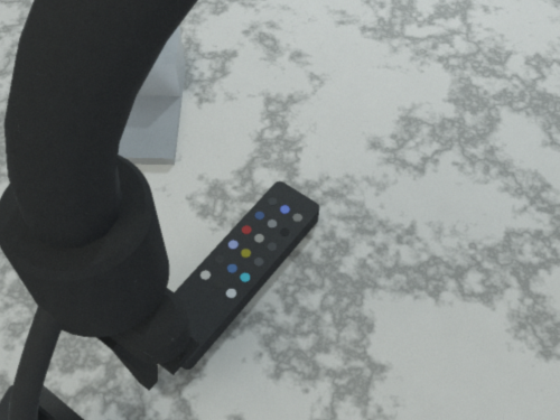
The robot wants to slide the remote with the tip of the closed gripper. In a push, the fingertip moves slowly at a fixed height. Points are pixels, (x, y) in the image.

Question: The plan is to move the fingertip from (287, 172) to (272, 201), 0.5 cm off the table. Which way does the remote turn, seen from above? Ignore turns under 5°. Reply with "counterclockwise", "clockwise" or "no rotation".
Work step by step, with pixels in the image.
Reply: In the image, it goes mostly down.
The center of mass is at (236, 270).
The push's line passes through the center of mass.
Pushing down, through the center of mass, slides it with almost no turn.
Answer: no rotation
